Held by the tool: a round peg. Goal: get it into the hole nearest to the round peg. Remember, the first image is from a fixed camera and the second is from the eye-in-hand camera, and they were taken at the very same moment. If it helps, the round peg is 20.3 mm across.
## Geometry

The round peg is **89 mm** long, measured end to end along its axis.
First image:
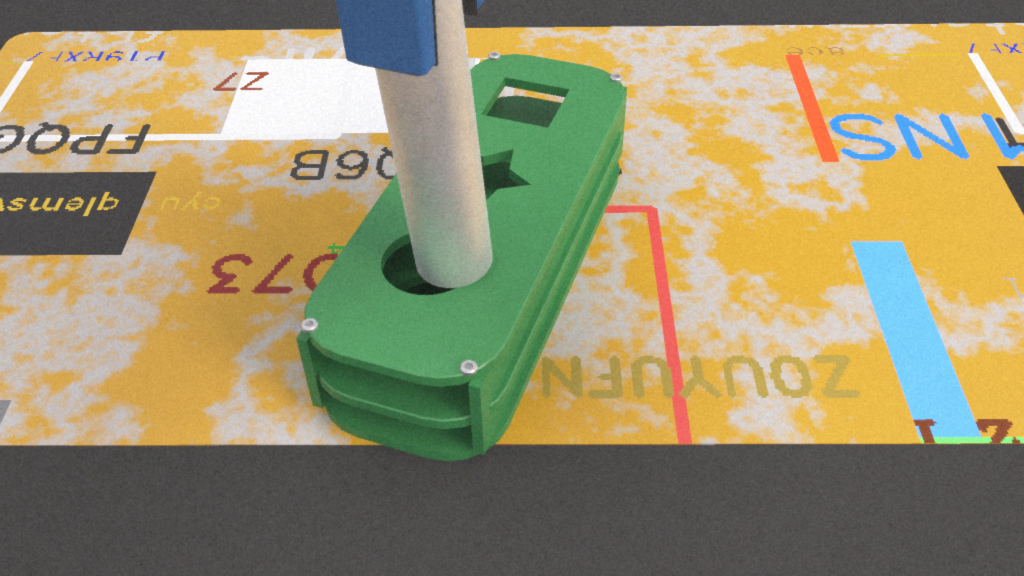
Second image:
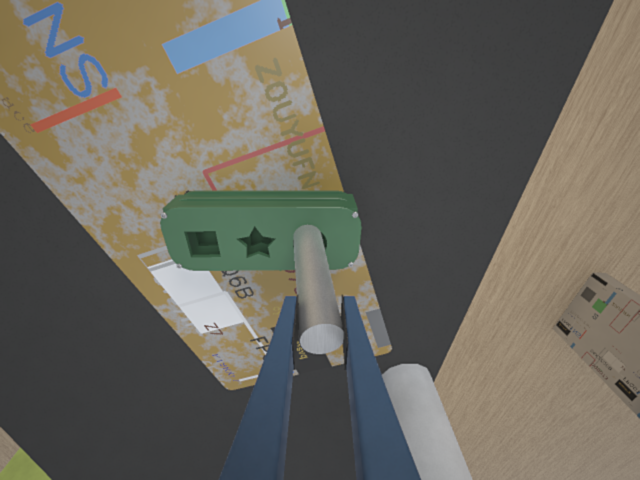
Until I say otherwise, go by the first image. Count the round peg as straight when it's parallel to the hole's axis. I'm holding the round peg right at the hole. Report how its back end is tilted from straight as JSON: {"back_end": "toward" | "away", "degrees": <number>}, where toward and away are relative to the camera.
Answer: {"back_end": "toward", "degrees": 4}

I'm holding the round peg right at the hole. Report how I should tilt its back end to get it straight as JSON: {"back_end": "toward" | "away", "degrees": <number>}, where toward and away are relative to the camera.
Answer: {"back_end": "away", "degrees": 4}

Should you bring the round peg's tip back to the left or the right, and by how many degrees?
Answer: The left, 3°

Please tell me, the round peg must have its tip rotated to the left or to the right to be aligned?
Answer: To the left.

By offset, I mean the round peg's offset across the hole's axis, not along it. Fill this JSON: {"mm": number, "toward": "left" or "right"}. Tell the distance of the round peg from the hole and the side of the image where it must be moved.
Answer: {"mm": 7, "toward": "left"}

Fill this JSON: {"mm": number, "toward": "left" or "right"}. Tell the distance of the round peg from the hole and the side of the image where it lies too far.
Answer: {"mm": 7, "toward": "right"}

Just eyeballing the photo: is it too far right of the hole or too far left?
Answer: It's too far right.

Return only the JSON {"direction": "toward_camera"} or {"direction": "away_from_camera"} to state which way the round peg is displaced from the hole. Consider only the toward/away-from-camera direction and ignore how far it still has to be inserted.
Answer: {"direction": "toward_camera"}

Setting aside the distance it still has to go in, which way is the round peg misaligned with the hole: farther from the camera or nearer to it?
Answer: Nearer

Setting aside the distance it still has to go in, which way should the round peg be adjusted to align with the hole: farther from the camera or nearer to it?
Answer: Farther
